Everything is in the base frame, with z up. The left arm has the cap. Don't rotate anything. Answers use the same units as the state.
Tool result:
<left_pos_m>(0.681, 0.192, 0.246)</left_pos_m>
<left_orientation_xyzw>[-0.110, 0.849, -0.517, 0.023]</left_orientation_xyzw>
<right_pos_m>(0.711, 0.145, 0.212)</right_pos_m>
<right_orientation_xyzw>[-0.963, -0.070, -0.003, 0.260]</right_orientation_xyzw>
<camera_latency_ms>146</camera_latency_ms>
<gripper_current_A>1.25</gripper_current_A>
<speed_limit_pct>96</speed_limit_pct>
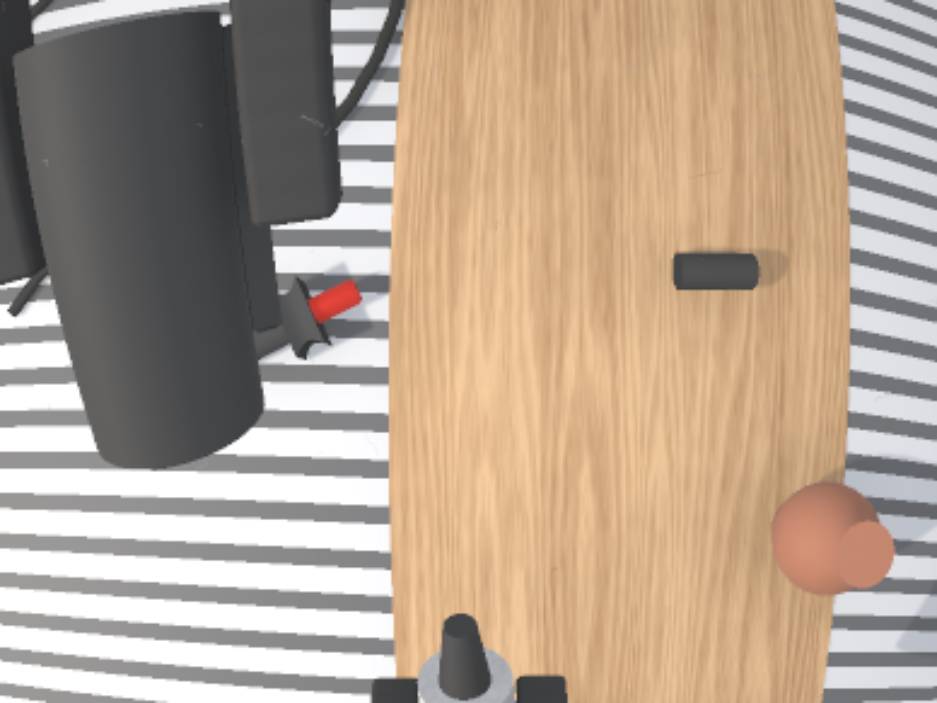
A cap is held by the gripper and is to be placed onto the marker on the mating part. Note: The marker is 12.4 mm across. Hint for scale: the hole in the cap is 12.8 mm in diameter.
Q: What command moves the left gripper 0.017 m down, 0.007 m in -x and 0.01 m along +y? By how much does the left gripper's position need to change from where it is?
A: (-0.007, 0.010, -0.017)
